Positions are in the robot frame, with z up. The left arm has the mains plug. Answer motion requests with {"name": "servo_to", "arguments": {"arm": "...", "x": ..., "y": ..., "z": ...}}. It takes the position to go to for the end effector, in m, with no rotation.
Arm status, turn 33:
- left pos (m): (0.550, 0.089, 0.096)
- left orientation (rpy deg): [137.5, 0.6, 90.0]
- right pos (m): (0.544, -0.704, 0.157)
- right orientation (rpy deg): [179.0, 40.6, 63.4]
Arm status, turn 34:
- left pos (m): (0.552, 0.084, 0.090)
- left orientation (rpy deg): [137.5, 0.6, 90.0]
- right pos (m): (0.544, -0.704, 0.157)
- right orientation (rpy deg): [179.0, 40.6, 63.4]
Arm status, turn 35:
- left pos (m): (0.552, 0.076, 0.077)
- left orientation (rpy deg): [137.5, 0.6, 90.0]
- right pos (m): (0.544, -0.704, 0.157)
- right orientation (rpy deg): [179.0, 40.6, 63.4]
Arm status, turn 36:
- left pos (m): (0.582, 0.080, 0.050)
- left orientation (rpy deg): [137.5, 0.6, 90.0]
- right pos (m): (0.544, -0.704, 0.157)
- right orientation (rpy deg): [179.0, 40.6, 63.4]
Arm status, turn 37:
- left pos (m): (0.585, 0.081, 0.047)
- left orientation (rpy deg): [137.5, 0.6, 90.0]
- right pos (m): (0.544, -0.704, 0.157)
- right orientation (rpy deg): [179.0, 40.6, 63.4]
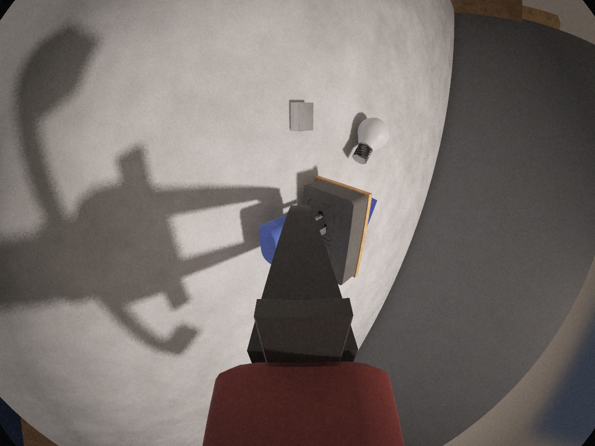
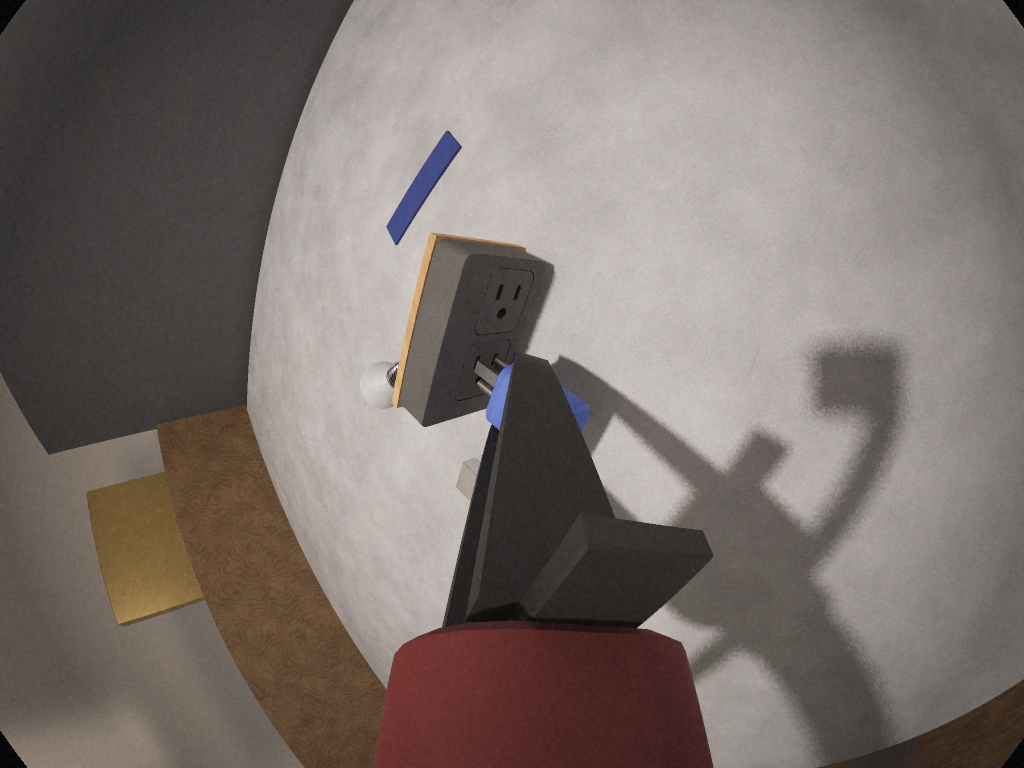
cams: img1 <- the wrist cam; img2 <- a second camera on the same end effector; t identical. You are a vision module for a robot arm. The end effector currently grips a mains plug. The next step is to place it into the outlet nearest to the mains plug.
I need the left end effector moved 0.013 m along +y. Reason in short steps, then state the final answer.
Now at (0.585, 0.081, 0.047)
Move by (0.000, 0.013, 0.000)
x: 0.585 + 0.000 = 0.585
y: 0.081 + 0.013 = 0.094
z: 0.047 + 0.000 = 0.047
So: {"name": "servo_to", "arguments": {"arm": "left", "x": 0.585, "y": 0.094, "z": 0.047}}

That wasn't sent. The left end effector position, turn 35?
(0.552, 0.076, 0.077)

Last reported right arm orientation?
[179.0, 40.6, 63.4]
